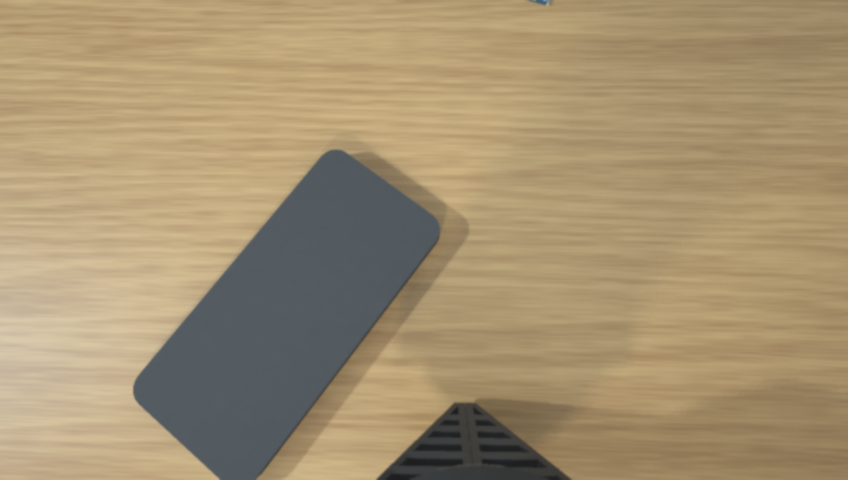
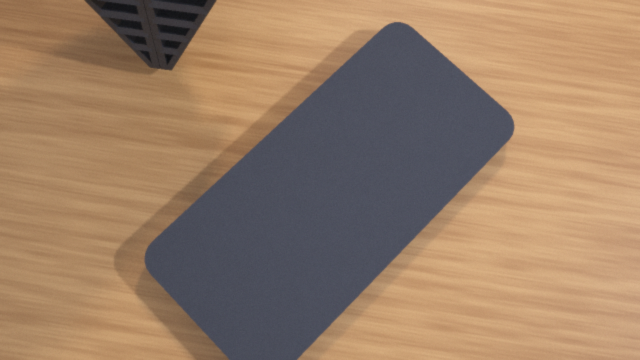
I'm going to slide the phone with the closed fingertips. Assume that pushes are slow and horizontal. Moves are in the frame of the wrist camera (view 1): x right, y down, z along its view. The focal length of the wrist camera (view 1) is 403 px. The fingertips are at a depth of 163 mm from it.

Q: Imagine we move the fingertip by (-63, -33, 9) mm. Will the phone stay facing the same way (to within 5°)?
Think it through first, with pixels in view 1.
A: The push goes from (464, 409) to (314, 322).
In view 1, it goes mostly left.
The center of mass is at (293, 306).
The push's line passes through the center of mass.
Pushing left, through the center of mass, slides it with almost no turn.
Answer: Yes.

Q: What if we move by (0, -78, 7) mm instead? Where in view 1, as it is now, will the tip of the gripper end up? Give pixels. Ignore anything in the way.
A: (463, 217)
